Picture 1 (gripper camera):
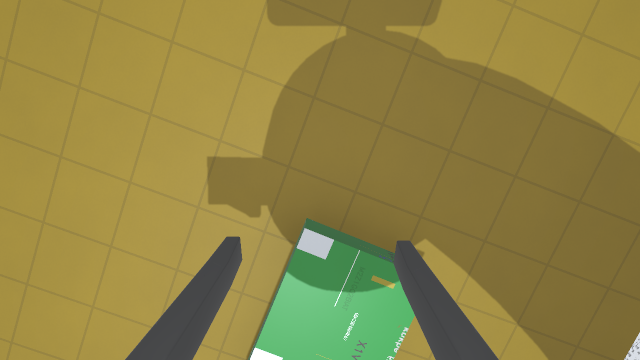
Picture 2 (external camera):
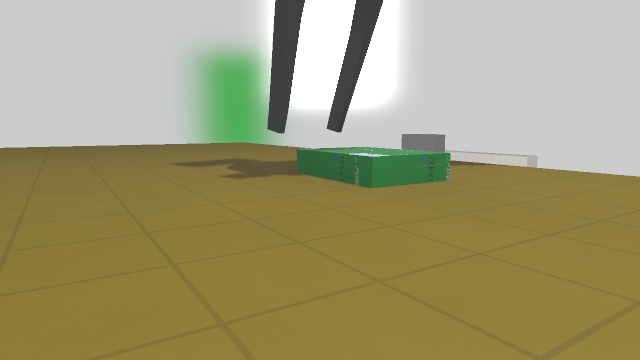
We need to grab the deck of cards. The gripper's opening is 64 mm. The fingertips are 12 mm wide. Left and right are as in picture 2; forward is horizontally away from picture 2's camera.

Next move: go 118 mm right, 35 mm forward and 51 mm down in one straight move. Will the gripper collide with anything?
Yes
